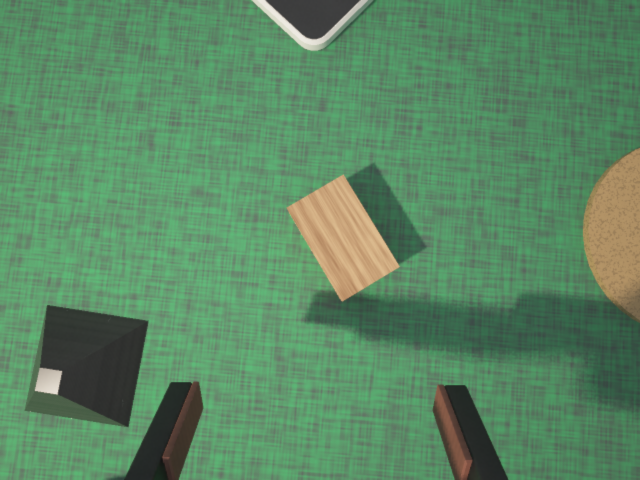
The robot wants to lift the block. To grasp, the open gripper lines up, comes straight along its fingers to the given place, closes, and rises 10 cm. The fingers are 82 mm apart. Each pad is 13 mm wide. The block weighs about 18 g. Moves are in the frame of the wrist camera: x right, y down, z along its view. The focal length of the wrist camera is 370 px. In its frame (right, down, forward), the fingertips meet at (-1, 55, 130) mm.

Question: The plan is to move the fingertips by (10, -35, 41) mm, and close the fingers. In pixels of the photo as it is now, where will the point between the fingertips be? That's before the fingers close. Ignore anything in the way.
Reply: (340, 281)

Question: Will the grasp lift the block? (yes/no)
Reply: no

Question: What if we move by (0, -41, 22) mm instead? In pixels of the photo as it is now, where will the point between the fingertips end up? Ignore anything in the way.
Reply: (318, 274)

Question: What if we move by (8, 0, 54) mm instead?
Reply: (334, 350)

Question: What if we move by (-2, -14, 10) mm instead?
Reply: (312, 348)

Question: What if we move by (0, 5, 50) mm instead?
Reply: (318, 362)

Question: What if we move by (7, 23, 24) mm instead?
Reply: (334, 428)

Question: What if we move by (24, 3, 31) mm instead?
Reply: (373, 372)
